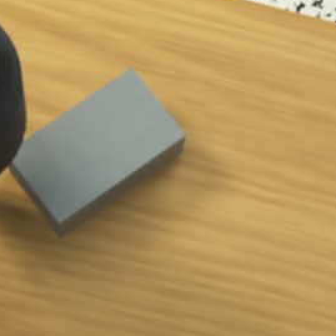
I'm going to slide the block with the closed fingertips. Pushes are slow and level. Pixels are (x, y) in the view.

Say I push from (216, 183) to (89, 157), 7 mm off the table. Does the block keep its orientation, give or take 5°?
No
